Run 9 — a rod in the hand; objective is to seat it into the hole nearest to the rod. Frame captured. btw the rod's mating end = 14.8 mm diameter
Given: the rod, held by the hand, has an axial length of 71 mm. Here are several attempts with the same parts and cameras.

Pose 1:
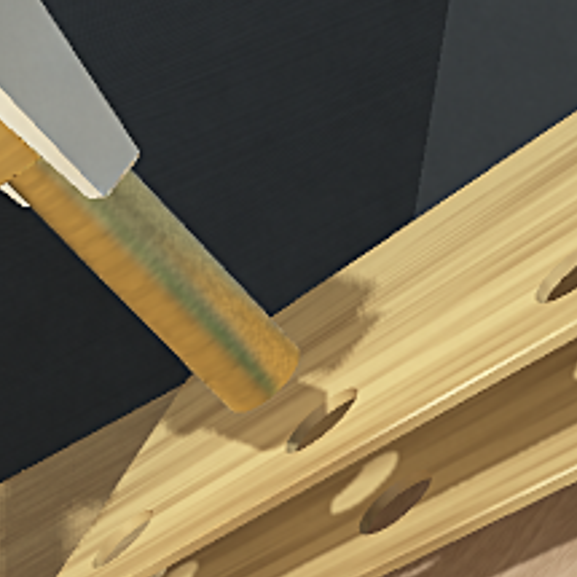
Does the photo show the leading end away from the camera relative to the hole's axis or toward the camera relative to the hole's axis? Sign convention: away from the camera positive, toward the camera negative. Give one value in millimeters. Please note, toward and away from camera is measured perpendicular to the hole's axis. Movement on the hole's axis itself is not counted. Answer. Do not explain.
-1.0
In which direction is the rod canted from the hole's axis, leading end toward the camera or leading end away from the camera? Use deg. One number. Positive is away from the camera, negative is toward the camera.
12.7
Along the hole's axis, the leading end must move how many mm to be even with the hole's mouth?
12.0 mm

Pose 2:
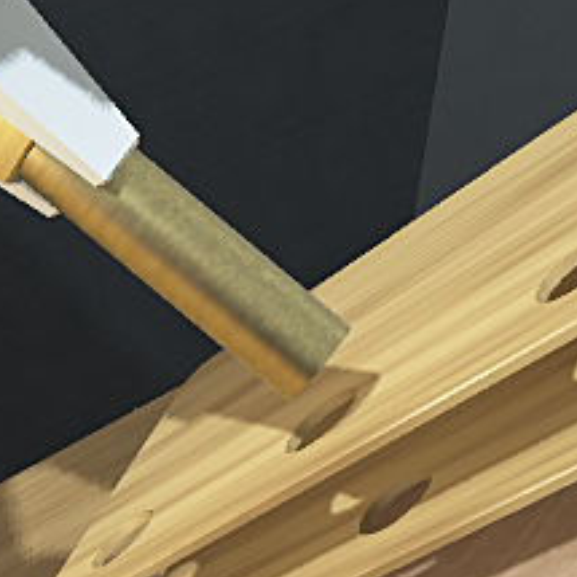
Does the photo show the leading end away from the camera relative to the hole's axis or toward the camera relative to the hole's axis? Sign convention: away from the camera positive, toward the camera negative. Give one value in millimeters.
-14.0
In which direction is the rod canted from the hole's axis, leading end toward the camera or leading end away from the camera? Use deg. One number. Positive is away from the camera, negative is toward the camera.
-9.9
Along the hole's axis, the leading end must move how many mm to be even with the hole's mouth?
10.7 mm

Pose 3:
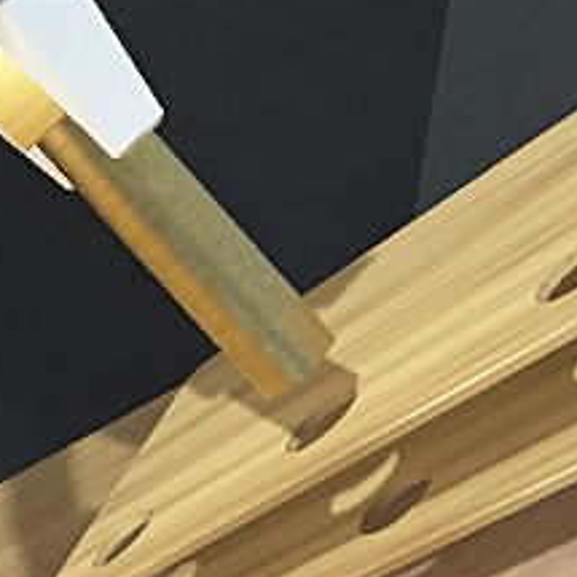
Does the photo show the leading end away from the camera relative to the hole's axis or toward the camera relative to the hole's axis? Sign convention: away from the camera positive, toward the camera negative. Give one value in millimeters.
-4.3
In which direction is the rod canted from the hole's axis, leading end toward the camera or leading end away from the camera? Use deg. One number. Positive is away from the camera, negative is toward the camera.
0.0
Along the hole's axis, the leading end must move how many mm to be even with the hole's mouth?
10.2 mm

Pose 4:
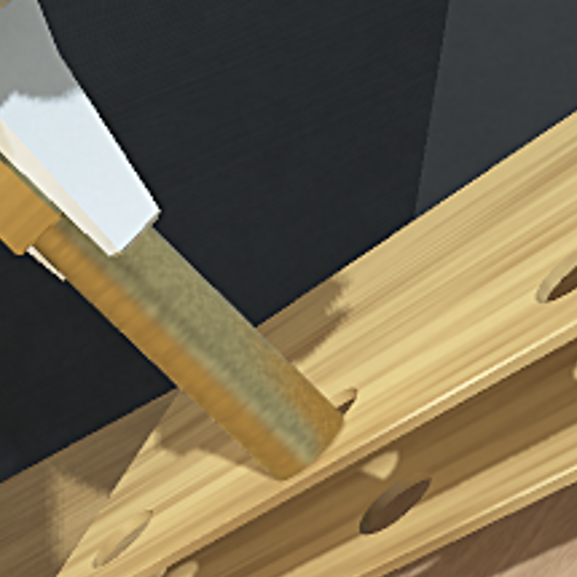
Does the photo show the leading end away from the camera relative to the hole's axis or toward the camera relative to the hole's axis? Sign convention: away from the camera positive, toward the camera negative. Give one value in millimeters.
-8.8
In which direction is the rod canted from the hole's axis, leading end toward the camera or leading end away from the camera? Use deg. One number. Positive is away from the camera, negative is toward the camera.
1.4
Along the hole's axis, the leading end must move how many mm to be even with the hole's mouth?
0.6 mm

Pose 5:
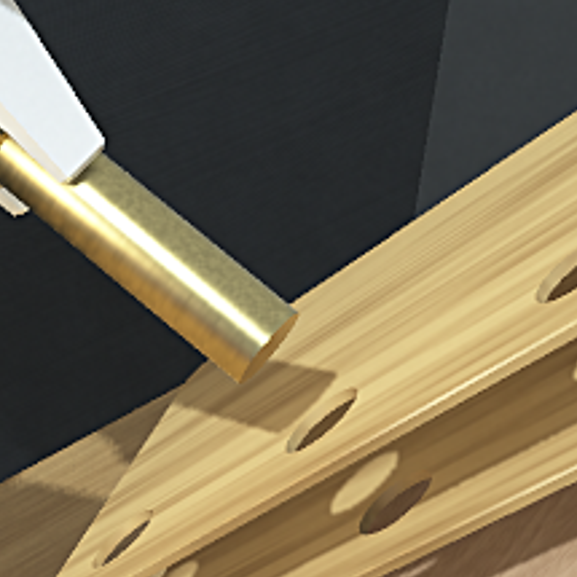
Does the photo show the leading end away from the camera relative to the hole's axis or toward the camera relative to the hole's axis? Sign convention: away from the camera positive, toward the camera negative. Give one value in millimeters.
-1.4
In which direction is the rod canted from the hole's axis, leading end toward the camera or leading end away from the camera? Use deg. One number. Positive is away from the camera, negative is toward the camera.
-20.4
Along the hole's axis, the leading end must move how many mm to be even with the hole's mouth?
15.0 mm

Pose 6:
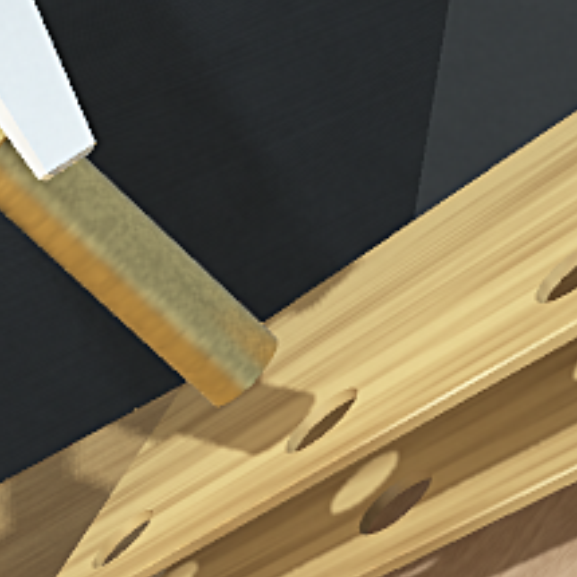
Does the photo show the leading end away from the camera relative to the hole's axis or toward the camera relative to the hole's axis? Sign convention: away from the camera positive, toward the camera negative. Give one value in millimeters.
-1.2
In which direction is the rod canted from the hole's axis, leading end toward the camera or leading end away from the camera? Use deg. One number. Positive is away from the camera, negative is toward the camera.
5.3
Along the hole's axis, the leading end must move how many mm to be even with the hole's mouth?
14.9 mm

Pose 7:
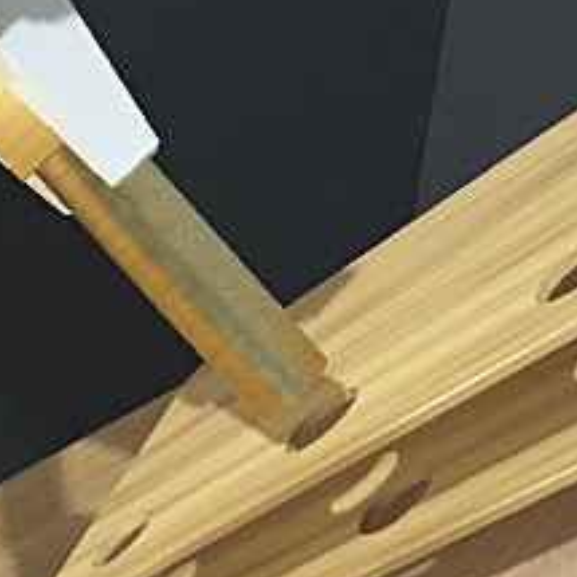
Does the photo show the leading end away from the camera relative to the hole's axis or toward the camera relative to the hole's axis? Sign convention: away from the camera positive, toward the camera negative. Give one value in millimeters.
0.0
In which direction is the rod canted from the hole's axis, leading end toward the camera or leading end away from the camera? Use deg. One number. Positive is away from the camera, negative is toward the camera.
0.0
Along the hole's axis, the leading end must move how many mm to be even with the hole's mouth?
7.1 mm
